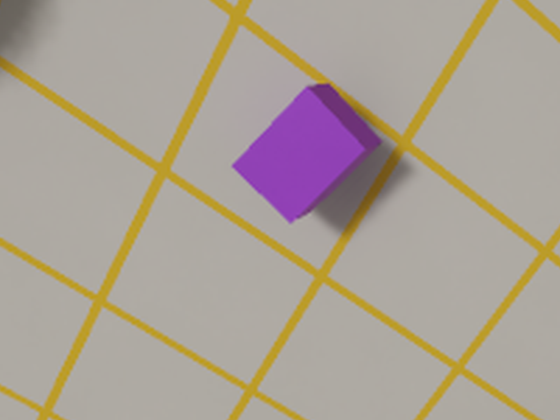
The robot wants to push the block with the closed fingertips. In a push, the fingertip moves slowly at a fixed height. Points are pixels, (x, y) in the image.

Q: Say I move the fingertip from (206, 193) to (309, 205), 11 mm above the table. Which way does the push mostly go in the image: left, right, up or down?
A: right

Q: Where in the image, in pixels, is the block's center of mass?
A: (309, 153)

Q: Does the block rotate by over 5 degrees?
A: Yes.
